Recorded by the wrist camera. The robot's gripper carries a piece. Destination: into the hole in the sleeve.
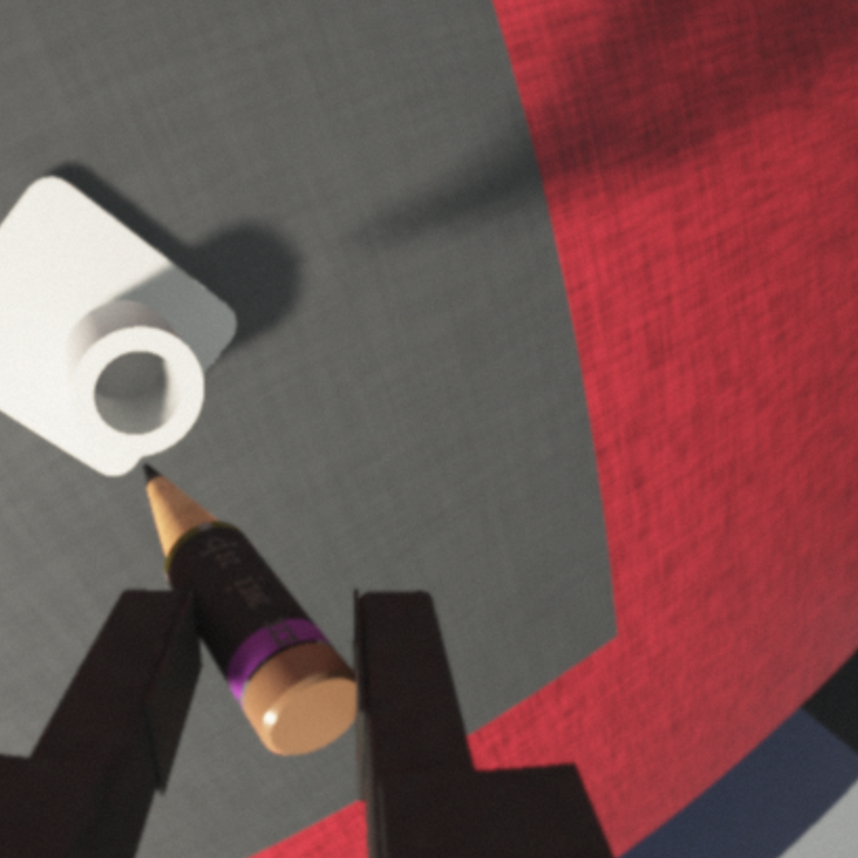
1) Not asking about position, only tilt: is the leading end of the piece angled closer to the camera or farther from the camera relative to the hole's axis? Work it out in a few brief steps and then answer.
Leading end at (146, 466)
50 mm back along its center line: (222, 582)
If it were straight, that would be at (190, 572)
The difference has a component of 23.2 px farther from the camera
At about 4.21 px/mm, that's 23.2 / 4.21 = 5.5 mm
Its back end leans asin(5.5 / 50) = 6° that way, so its leading end points closer to the camera
Answer: Closer
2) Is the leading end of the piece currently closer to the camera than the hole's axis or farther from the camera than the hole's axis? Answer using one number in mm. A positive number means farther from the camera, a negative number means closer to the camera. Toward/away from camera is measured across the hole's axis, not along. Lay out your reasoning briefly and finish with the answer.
Leading end at (146, 466), hole at (137, 393)
Gap along the axis ≈ 37.1 mm
Pushed straight in, it lands at (125, 415)
Its miss has a component of 14.6 px farther from the camera
Scale that way ≈ 3.19 px/mm
Offset = 14.6 / 3.19 = 4.6 mm
Answer: 4.6
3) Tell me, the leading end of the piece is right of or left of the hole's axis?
Left
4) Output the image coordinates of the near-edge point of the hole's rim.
(121, 354)
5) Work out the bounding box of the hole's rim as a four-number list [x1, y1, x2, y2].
[93, 350, 181, 435]
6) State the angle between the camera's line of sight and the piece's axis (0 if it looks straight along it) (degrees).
33
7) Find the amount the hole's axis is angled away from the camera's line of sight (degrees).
21
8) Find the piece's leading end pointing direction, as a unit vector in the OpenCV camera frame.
[-0.48, -0.42, 0.77]
